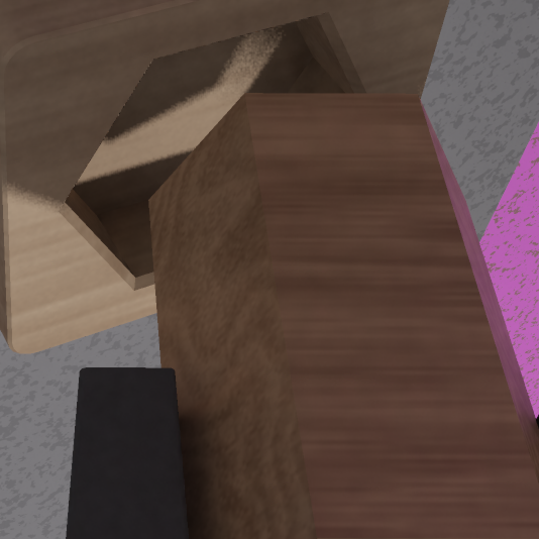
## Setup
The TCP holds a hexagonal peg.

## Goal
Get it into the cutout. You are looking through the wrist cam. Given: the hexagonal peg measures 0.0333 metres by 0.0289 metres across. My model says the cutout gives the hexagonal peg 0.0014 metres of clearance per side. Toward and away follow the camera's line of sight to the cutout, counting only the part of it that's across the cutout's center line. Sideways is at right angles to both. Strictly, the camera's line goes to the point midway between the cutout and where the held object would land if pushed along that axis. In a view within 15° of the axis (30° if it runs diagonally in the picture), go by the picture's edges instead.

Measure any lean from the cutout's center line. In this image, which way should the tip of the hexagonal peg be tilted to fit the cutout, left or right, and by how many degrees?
Left, 19 degrees
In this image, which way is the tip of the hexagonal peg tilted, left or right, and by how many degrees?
Right, 19 degrees
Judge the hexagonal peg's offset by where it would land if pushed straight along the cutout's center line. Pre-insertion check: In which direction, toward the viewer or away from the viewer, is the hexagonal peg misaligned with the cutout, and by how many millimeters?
Away from the viewer, 3.4 mm
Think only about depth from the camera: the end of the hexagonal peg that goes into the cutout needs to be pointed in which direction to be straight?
Toward the camera
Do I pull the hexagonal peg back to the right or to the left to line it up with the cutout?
left
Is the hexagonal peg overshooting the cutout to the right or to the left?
right
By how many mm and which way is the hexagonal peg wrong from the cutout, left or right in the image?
4.8 mm right
